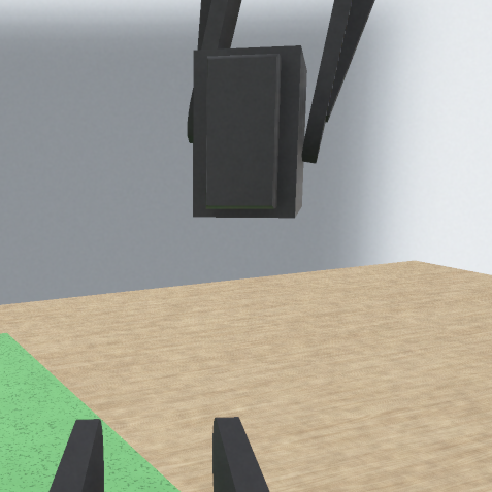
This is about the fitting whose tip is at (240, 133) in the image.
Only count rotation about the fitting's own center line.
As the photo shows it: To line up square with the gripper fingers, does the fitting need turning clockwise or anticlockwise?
Clockwise
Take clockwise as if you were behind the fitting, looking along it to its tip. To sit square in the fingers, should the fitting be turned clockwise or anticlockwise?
Anticlockwise
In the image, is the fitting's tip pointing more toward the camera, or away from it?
Toward
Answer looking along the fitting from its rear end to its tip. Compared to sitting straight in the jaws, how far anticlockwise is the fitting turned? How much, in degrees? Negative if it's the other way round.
-10
